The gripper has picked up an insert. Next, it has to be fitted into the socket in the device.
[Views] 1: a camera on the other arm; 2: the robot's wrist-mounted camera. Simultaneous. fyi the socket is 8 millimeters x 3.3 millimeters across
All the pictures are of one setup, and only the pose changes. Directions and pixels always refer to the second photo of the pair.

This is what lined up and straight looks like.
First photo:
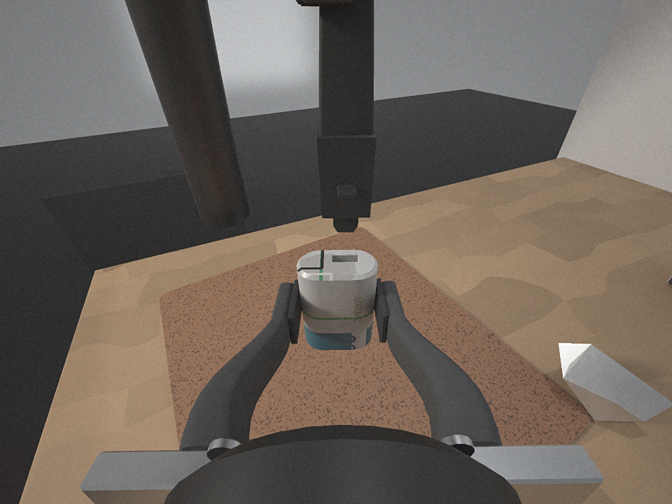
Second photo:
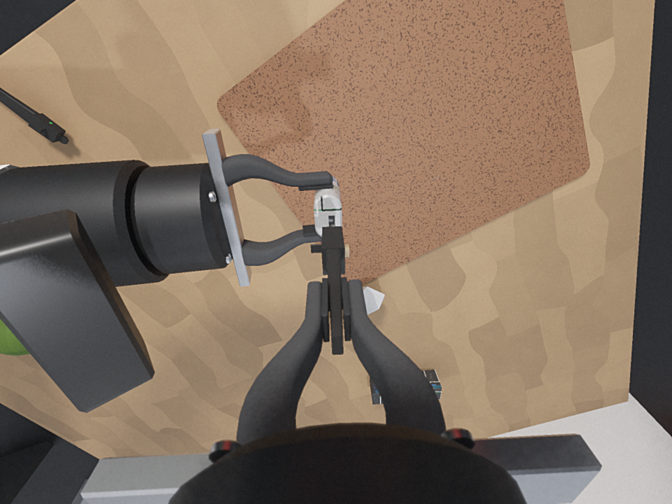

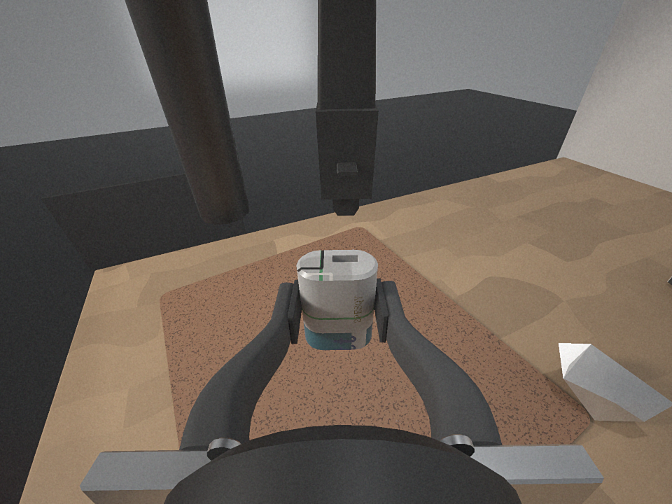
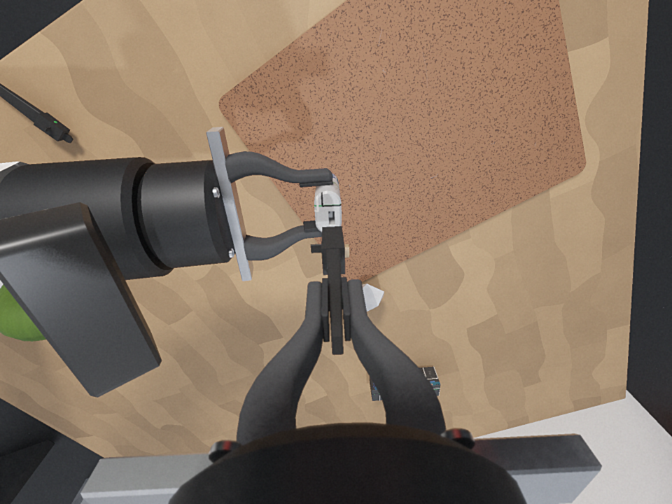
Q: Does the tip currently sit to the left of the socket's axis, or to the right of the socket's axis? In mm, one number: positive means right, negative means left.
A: 0.0
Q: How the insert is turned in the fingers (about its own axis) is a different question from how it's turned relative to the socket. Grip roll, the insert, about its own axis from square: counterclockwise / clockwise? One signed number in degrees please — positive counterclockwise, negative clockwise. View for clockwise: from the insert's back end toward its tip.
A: 0
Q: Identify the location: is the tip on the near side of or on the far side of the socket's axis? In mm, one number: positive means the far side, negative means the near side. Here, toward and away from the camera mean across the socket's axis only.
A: 0.0
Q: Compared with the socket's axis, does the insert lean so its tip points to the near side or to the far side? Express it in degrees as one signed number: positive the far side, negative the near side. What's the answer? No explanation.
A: 0
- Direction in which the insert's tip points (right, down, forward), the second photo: [-0.03, -0.52, 0.86]
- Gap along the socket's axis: 15.6 mm

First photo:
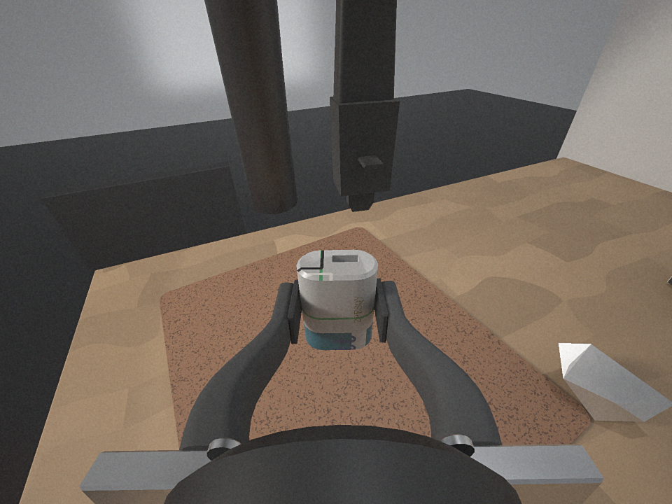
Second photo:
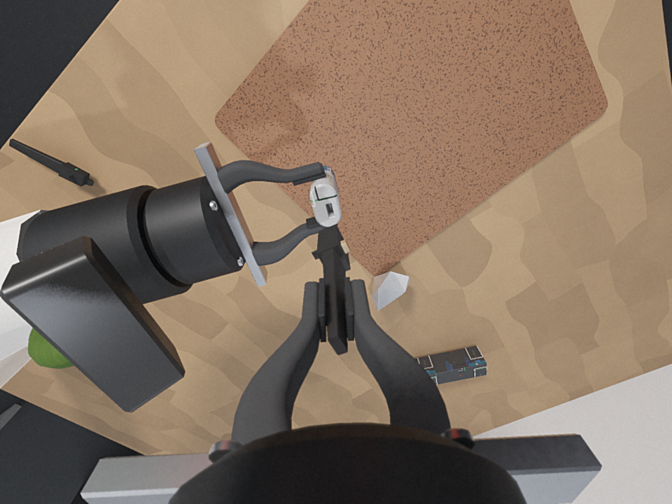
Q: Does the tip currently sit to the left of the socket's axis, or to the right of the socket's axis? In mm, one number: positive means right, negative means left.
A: +0.8
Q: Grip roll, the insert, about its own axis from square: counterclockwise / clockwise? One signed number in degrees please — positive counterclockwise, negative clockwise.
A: +23
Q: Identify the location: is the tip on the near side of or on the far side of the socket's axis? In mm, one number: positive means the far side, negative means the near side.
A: +3.9
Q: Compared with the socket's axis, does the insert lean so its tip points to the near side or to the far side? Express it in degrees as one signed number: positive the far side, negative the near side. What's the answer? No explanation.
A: 0
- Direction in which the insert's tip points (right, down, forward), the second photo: [-0.03, -0.52, 0.86]
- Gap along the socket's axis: 17.0 mm

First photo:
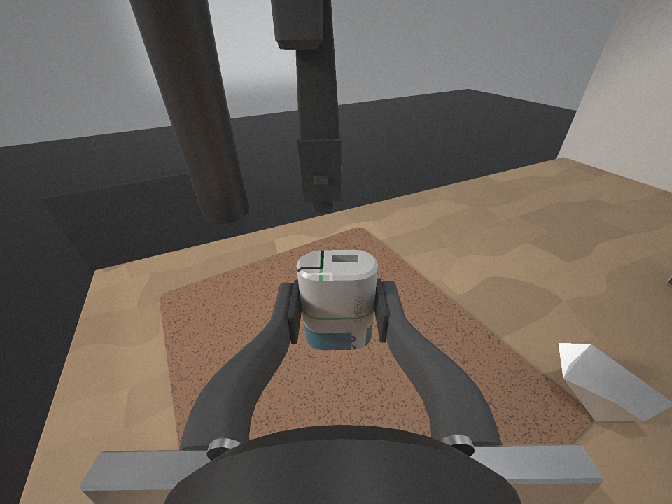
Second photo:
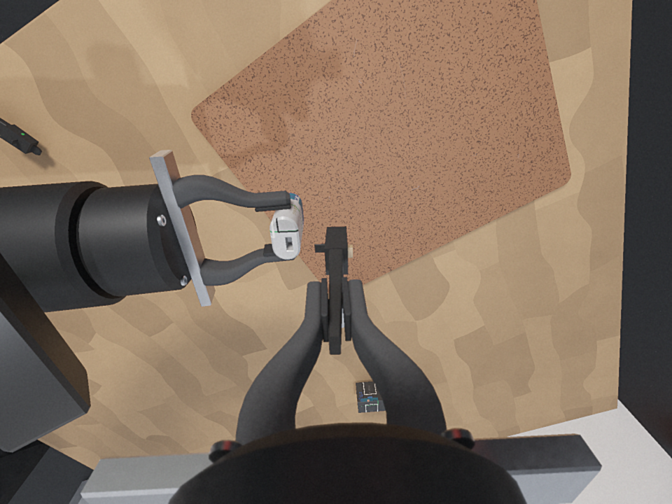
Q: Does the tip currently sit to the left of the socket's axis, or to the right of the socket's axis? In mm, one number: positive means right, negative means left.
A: +23.6
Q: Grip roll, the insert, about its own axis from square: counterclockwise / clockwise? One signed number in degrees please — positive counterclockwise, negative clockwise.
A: 0
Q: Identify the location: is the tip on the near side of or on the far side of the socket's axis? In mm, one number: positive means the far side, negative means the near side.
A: -10.6
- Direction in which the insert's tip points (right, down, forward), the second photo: [0.01, -0.51, 0.86]
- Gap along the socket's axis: 2.5 mm

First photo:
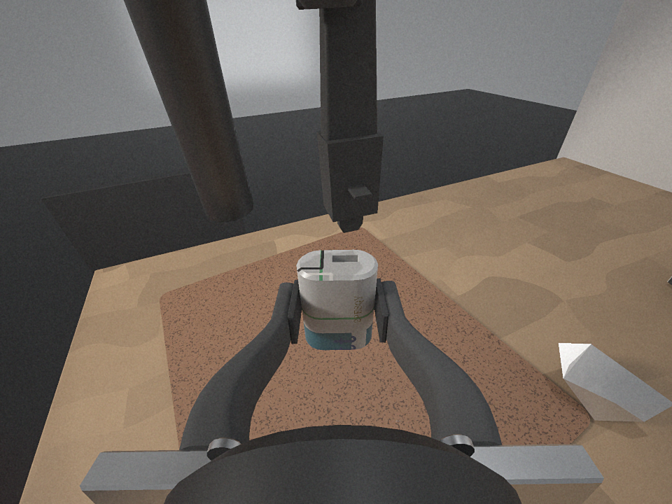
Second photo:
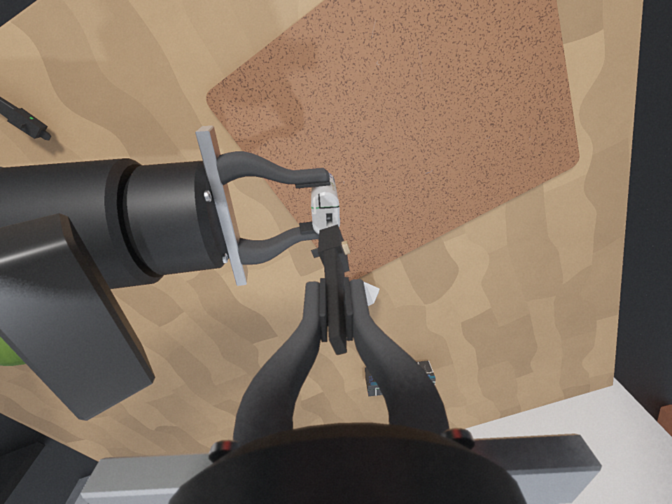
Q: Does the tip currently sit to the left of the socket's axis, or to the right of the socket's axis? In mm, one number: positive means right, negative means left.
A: +0.9
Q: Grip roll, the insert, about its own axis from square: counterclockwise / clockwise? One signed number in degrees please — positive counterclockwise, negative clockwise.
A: +17
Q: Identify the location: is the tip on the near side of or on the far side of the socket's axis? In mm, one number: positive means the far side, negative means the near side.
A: +1.5
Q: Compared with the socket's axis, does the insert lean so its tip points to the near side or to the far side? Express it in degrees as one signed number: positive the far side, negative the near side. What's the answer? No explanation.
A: +2
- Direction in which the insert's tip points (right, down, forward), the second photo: [-0.03, -0.52, 0.86]
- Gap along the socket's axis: 9.7 mm
